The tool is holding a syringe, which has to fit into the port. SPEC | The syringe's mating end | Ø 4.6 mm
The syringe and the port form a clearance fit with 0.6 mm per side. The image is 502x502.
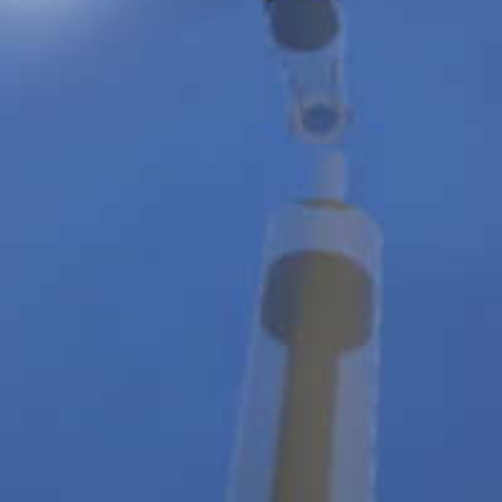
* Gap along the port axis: 20.7 mm
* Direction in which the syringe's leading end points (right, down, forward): [0.17, -0.65, 0.74]
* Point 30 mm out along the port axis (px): [337, 235]

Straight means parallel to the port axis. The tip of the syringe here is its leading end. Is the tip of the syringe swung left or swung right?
It's swung right.

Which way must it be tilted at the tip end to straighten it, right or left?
left

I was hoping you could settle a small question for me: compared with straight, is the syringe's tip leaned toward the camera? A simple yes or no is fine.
Yes

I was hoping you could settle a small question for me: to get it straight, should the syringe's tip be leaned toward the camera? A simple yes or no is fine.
No
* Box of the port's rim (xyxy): [302, 104, 337, 135]
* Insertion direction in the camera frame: [0.03, -0.47, 0.88]
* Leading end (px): [331, 158]
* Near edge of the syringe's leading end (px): [329, 149]

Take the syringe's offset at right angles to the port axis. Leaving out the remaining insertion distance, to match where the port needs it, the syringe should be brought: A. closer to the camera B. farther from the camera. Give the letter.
B

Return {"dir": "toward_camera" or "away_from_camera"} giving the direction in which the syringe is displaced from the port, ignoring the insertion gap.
{"dir": "toward_camera"}
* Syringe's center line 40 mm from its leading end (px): [307, 420]
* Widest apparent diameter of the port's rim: 36 px
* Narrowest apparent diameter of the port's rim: 30 px
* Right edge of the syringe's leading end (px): [344, 158]
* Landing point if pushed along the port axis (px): [319, 86]
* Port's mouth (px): [319, 120]
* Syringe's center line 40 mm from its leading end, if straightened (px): [367, 374]
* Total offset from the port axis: 6.4 mm
